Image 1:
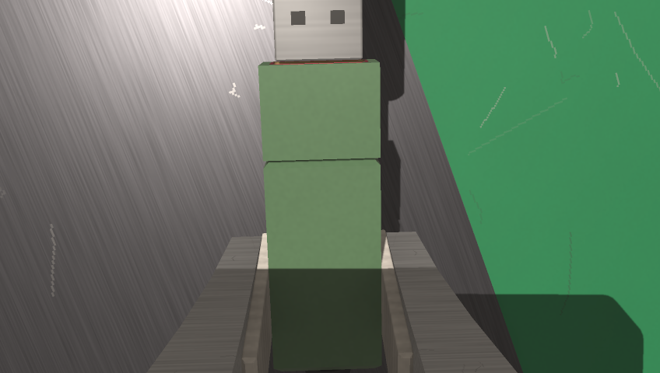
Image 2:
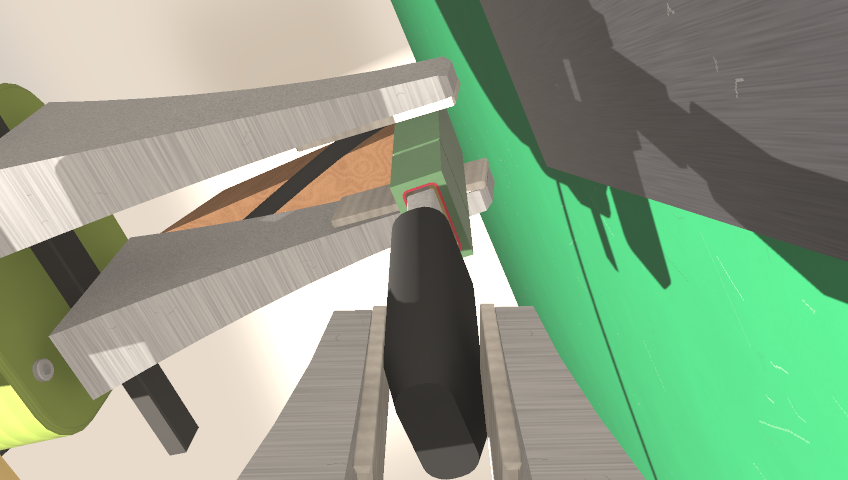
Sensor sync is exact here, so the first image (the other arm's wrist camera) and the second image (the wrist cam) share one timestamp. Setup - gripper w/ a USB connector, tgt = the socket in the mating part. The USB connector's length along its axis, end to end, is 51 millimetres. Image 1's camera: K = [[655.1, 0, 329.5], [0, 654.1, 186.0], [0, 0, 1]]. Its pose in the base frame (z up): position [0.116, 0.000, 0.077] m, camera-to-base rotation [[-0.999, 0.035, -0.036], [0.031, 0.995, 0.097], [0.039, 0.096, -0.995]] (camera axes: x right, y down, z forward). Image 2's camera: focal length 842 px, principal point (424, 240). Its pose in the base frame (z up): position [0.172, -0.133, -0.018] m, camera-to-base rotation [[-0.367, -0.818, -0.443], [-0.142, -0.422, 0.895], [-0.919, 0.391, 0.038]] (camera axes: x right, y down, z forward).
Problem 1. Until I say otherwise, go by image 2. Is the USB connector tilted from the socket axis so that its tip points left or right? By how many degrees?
0 deg
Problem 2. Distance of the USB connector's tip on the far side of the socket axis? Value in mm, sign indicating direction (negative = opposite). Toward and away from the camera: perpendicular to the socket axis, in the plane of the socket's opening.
0
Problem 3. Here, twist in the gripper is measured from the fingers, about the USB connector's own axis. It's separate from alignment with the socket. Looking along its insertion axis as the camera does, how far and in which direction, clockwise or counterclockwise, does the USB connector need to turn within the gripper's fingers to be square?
It needs to turn 19° clockwise in the fingers.
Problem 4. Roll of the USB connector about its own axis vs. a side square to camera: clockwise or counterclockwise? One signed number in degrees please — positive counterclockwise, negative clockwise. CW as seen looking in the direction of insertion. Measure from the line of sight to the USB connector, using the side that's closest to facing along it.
19
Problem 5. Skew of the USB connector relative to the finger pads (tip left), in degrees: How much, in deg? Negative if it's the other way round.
0
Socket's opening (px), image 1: (319, 62)
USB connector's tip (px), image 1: (318, 59)
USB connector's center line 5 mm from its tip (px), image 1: (317, 22)
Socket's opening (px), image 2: (432, 221)
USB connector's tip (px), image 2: (432, 222)
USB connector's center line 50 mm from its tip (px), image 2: (437, 429)
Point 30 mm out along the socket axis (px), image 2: (435, 325)
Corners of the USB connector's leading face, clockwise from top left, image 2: (406, 195), (433, 187), (457, 248), (432, 256)
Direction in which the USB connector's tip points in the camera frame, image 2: [0.00, -0.48, 0.88]
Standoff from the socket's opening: 0 mm
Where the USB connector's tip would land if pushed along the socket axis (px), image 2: (432, 221)
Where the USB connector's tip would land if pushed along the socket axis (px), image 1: (319, 62)
